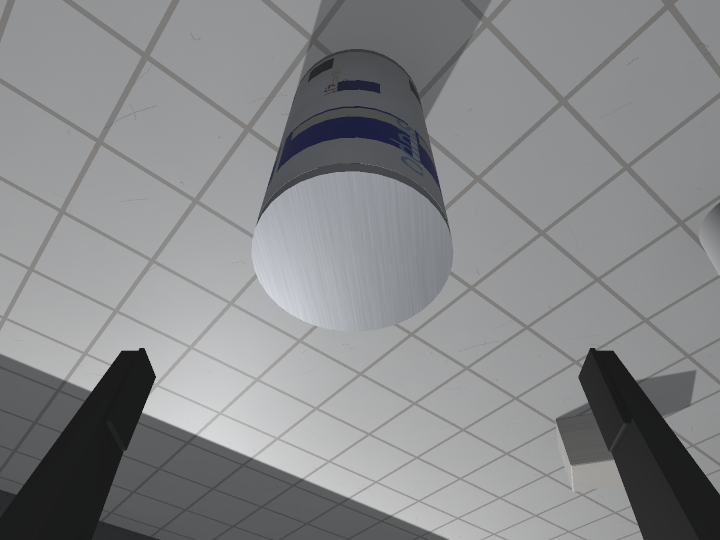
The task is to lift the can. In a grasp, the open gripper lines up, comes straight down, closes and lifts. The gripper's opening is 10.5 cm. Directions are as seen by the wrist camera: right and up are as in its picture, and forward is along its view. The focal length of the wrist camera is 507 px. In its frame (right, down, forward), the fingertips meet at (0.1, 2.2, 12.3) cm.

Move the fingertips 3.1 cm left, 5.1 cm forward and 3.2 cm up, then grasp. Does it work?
No.
